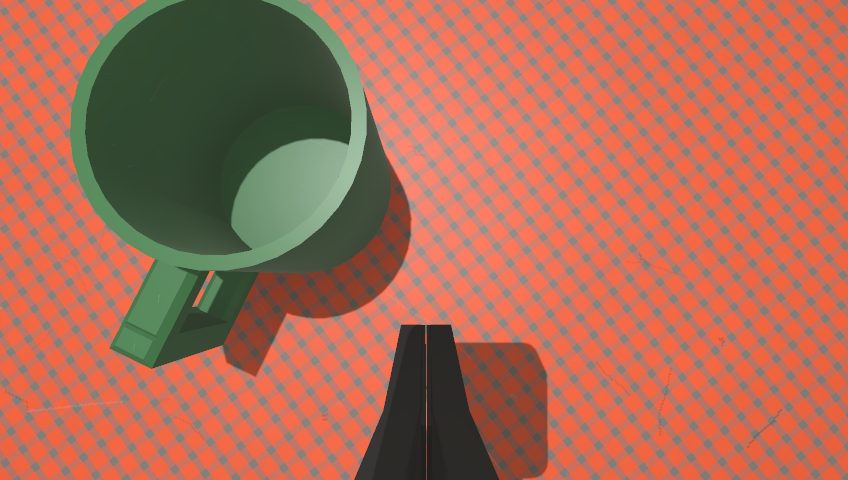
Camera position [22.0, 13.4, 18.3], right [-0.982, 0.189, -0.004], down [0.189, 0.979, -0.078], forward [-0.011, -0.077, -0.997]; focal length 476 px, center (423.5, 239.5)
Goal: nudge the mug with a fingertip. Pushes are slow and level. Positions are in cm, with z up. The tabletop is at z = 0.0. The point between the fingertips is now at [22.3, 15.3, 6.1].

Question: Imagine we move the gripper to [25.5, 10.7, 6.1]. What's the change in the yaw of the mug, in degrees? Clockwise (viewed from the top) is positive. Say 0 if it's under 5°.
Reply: 0
